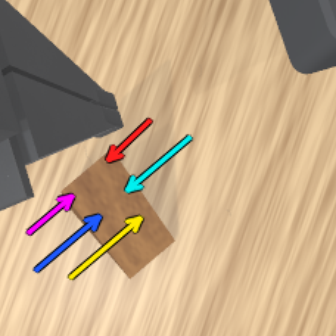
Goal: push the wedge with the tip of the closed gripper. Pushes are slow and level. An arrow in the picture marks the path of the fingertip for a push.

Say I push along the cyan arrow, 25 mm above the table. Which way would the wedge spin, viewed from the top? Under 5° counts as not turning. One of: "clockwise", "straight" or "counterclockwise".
straight
